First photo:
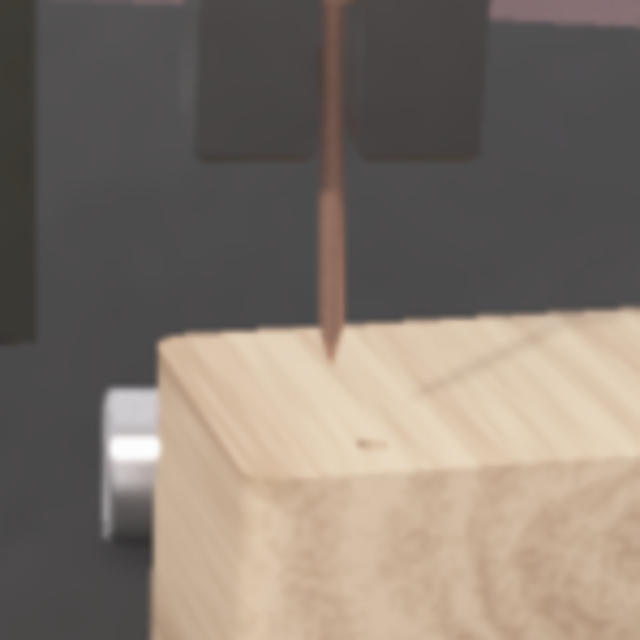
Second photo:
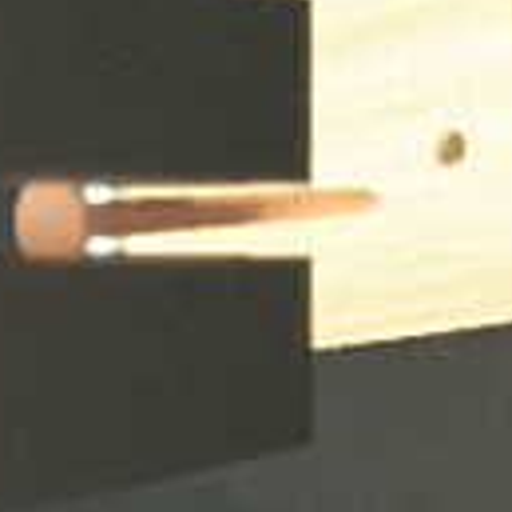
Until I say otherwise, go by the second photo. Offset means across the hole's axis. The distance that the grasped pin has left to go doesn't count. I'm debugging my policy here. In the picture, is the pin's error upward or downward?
Downward

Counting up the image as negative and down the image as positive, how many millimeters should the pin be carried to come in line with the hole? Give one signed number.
-5 mm

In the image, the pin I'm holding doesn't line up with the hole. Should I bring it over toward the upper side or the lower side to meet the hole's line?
upper

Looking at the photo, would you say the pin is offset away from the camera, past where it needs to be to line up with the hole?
Yes

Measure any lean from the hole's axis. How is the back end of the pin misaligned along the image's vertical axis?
Tilted down

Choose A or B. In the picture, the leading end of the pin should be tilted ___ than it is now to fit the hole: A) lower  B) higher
A

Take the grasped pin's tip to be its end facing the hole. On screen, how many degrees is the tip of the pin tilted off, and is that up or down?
3°, up
